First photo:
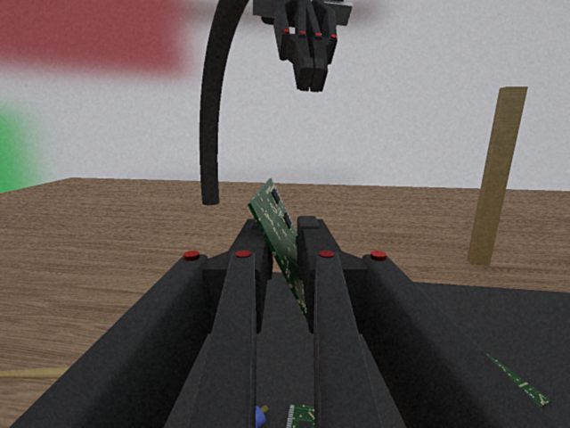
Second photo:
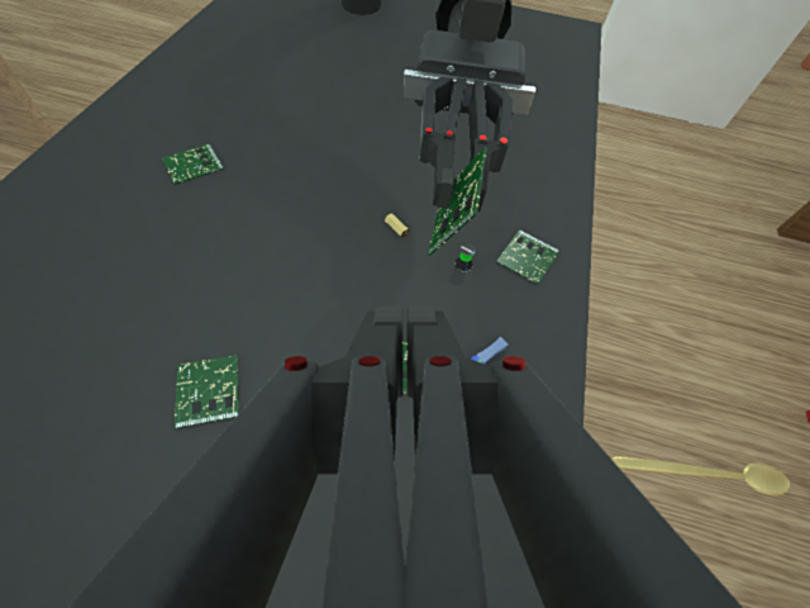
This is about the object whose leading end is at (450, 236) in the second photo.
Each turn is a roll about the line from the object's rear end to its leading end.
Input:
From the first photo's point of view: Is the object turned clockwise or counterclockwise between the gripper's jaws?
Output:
counterclockwise

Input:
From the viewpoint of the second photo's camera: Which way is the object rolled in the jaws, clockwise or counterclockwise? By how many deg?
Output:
25 deg clockwise

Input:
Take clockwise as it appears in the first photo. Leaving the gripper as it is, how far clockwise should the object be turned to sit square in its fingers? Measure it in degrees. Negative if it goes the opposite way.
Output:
25
